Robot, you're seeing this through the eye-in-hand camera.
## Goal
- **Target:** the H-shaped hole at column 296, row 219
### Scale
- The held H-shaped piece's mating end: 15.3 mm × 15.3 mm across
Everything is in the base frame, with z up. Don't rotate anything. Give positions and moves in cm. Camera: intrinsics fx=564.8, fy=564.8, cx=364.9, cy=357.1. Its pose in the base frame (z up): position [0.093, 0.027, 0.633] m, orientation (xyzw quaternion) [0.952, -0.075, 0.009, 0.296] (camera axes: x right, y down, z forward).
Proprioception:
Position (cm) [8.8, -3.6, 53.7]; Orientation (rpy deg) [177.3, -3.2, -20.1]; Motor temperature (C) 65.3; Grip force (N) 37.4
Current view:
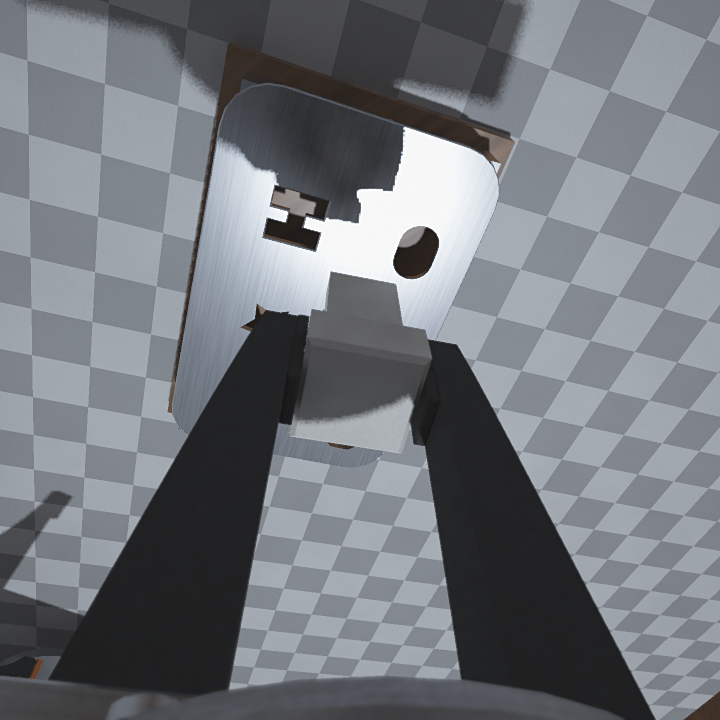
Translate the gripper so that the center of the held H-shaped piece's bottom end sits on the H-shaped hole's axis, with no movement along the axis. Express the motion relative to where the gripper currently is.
[-1.5, 0.8, 0.0]
